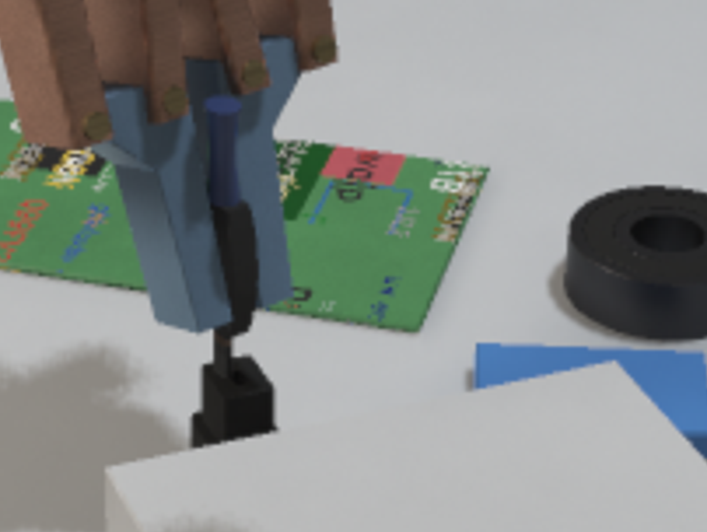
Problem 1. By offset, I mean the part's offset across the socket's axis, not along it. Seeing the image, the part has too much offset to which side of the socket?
The left

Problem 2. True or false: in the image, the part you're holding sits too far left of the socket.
True

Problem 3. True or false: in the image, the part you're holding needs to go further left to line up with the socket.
False
